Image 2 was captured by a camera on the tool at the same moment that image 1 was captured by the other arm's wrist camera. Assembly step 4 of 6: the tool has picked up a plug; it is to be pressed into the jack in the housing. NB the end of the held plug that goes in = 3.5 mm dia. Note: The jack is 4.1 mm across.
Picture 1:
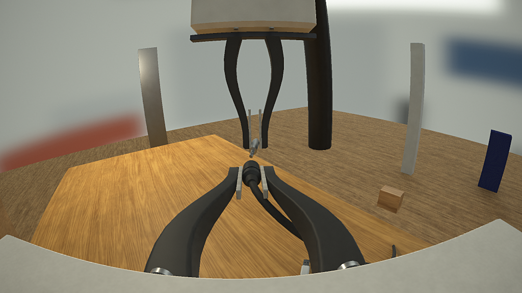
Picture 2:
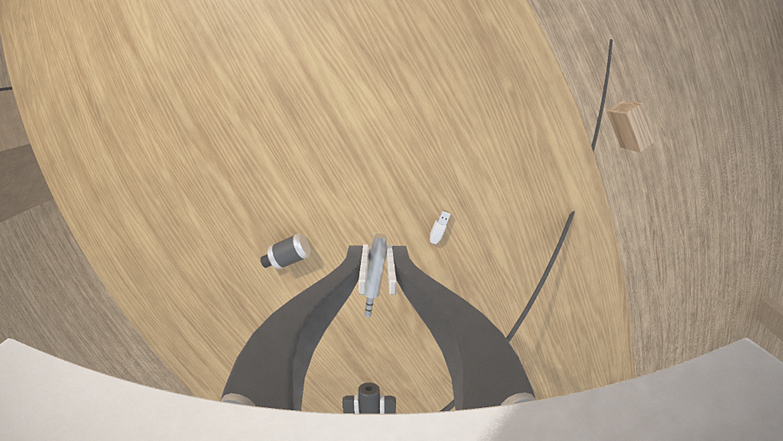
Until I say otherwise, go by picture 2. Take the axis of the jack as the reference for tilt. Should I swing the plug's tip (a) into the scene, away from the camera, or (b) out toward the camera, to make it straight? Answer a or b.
b
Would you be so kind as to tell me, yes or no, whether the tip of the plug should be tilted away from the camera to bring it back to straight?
No
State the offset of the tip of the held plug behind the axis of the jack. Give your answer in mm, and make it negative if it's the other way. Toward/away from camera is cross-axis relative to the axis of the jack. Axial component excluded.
3.8
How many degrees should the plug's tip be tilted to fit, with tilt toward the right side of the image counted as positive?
8°
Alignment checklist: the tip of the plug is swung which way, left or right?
left
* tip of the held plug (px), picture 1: [251, 156]
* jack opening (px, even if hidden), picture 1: [251, 167]
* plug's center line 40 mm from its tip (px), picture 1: [255, 141]
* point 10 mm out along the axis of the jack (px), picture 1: [251, 163]
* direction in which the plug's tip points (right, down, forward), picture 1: [-0.09, 0.36, -0.93]
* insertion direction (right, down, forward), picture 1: [0.05, 0.22, -0.97]
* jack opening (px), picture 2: [368, 388]
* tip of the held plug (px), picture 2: [367, 316]
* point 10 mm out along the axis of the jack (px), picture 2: [368, 375]
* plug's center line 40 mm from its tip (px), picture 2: [379, 245]
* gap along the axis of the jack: 45.4 mm
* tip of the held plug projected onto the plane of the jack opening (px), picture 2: [369, 384]
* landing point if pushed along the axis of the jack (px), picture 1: [251, 172]
